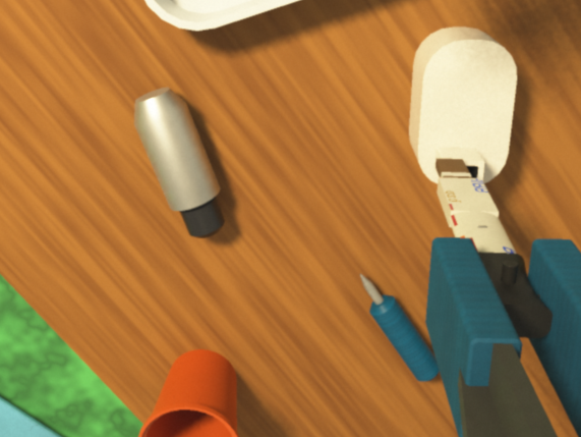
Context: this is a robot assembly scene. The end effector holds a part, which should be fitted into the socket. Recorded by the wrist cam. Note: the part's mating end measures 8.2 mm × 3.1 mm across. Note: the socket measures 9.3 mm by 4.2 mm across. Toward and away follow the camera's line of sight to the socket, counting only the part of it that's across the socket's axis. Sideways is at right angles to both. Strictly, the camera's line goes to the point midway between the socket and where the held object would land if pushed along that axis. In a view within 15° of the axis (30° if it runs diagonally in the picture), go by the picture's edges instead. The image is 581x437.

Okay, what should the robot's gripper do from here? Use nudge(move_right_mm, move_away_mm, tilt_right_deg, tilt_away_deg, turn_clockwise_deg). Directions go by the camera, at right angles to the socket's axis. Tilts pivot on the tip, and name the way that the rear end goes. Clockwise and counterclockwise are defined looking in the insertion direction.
nudge(2.4, 5.1, 2, 1, -1)
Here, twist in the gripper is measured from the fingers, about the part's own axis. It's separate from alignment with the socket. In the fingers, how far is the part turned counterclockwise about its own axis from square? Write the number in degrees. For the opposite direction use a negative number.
-1
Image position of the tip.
(448, 162)
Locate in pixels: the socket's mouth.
(463, 171)
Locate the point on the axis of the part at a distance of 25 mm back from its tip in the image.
(462, 194)
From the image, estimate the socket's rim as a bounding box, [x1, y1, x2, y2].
[447, 165, 478, 178]
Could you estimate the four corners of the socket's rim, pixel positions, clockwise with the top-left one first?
(448, 165), (478, 165), (477, 178), (447, 178)
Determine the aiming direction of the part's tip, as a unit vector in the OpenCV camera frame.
[0.08, -0.35, 0.93]
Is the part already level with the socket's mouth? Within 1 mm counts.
yes
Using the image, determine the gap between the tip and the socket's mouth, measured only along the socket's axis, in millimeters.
0.6
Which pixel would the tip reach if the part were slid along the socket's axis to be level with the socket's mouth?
(448, 162)
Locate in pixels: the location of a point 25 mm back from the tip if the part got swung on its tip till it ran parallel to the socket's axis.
(465, 194)
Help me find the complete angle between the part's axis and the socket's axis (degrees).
2
